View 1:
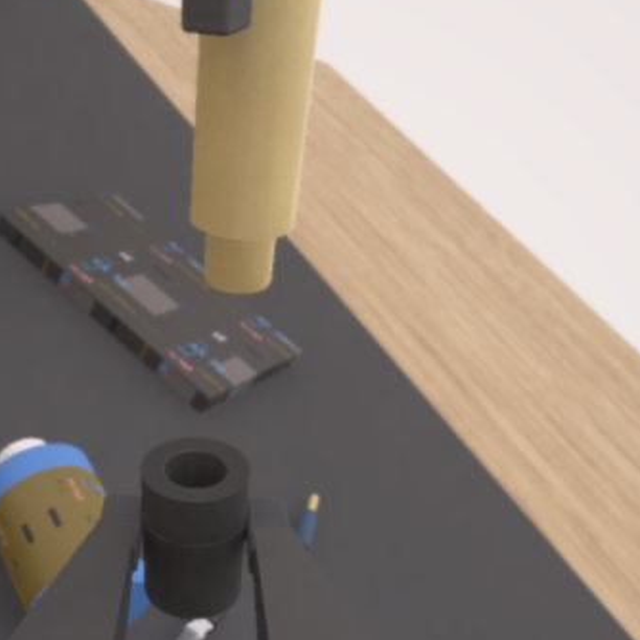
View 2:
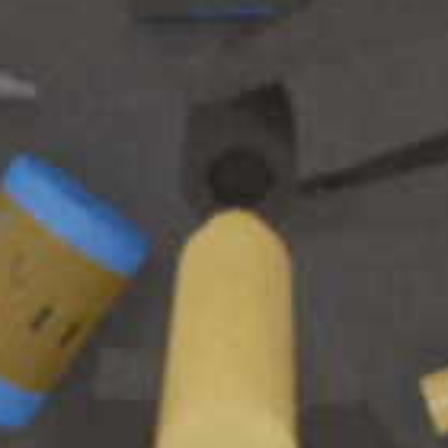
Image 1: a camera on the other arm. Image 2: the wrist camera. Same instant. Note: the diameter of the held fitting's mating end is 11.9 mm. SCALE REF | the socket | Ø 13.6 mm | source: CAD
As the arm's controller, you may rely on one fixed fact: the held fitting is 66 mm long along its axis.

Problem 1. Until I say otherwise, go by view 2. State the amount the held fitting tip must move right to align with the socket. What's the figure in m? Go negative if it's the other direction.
0.0005

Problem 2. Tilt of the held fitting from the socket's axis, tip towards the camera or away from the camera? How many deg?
1° away

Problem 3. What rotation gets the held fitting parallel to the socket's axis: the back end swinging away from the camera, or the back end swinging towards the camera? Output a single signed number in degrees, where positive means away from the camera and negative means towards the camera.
1

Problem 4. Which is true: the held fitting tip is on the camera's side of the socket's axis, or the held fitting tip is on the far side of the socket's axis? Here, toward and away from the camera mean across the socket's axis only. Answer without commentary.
Camera's side

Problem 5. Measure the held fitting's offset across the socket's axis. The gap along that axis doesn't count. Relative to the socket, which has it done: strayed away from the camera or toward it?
toward
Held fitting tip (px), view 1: (237, 280)
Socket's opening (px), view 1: (195, 468)
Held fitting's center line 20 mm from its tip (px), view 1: (247, 164)
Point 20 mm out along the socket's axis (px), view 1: (197, 387)
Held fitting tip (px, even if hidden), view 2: (236, 243)
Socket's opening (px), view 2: (239, 179)
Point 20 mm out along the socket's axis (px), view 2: (239, 222)
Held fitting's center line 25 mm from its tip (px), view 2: (233, 312)
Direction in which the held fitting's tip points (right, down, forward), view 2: [0.01, -0.50, 0.87]
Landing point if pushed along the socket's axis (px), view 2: (237, 145)
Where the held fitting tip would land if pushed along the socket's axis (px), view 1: (226, 475)

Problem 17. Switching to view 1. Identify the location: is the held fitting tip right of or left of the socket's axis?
Right

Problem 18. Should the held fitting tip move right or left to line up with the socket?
Left
